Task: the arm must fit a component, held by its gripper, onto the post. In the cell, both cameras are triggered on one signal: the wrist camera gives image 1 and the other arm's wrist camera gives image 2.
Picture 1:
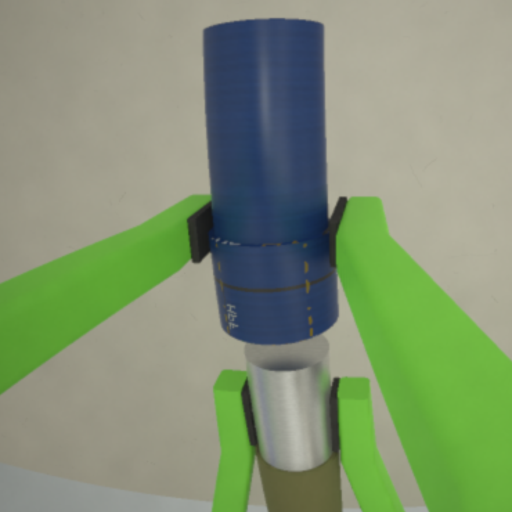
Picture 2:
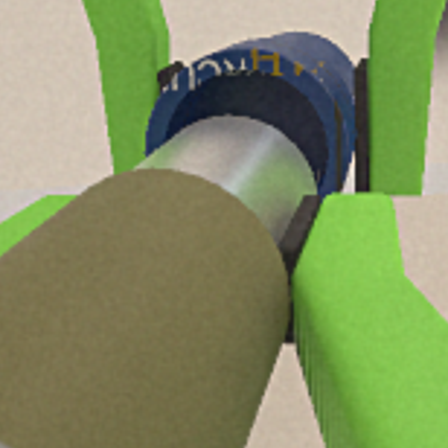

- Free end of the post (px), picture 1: (286, 347)
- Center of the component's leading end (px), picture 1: (279, 316)
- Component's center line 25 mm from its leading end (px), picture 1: (270, 213)
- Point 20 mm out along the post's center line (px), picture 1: (281, 275)
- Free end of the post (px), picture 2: (231, 201)
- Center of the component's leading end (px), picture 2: (245, 152)
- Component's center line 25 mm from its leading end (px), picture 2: (269, 125)
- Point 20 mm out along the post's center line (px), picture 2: (258, 166)
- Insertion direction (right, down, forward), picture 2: [0.00, 0.31, -0.95]
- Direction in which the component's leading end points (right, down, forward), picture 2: [0.02, 0.27, -0.96]
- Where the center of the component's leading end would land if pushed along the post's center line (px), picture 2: (229, 171)
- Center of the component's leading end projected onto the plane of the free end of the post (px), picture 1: (283, 355)
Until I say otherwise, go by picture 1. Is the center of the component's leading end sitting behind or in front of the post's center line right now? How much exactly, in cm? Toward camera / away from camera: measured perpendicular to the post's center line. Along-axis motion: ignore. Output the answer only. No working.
0.38 cm in front
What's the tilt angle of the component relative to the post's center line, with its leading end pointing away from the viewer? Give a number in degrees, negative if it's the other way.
-2
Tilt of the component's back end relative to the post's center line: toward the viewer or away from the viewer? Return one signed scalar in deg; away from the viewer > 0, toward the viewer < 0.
2
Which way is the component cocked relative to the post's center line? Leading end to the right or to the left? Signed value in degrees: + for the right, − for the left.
1
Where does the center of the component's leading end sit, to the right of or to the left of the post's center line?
Left
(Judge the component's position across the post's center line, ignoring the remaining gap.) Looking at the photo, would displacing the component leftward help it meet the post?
No
